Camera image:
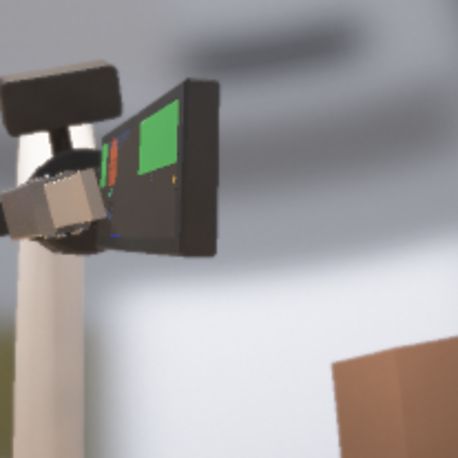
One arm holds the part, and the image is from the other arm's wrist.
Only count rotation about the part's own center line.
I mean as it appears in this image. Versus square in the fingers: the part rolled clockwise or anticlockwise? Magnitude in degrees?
clockwise, 19°
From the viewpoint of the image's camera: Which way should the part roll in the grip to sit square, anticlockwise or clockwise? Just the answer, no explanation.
anticlockwise
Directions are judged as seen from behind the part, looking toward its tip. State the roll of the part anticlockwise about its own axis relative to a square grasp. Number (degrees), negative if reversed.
+19
